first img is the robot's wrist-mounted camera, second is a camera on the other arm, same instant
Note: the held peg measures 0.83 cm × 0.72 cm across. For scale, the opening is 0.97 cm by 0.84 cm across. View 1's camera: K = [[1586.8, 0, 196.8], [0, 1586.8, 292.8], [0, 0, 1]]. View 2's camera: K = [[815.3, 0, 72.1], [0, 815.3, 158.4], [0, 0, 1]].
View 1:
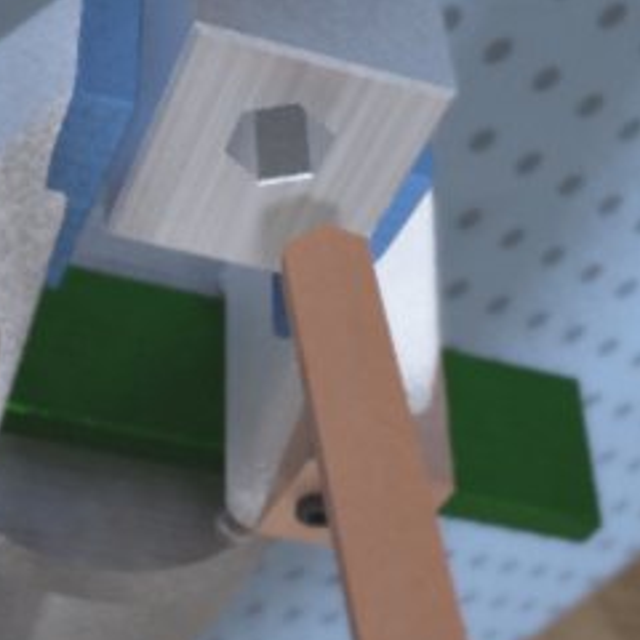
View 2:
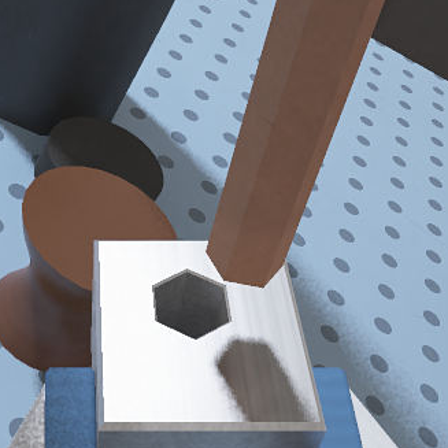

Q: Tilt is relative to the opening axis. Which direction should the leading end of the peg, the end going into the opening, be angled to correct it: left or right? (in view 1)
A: right

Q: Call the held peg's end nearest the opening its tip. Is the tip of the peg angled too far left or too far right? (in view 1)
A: Too far left

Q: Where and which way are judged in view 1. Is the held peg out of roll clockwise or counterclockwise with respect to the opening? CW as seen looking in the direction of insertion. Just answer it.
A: Counterclockwise

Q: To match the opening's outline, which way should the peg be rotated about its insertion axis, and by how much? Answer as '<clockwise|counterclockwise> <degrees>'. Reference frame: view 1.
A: clockwise 19.9

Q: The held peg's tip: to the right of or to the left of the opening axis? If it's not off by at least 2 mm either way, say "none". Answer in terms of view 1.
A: Right

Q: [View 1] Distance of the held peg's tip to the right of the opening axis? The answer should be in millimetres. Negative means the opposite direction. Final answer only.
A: 3.1

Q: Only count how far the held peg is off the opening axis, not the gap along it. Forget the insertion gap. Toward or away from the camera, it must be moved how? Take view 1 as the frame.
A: Toward the camera

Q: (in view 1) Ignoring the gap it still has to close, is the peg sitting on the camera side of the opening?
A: No

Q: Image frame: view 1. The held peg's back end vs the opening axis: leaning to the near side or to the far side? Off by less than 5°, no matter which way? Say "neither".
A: neither
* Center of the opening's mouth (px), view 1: [277, 145]
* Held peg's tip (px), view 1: [323, 258]
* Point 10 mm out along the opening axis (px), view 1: [283, 225]
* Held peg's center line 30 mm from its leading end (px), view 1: [388, 553]
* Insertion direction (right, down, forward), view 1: [-0.02, -0.73, 0.68]
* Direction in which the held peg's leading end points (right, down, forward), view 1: [-0.10, -0.72, 0.68]
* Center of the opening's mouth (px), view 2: [191, 302]
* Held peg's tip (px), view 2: [243, 258]
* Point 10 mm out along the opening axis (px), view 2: [200, 249]
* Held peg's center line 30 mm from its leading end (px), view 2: [323, 20]
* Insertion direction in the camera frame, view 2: [0.00, 0.72, 0.70]
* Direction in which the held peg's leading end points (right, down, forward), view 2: [-0.08, 0.74, 0.67]
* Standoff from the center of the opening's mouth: 10.8 mm
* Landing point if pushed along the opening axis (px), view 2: [230, 316]
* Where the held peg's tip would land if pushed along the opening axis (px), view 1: [315, 172]

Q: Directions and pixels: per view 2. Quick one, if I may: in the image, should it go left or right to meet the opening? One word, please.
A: left

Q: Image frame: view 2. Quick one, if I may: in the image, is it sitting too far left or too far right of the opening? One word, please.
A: right
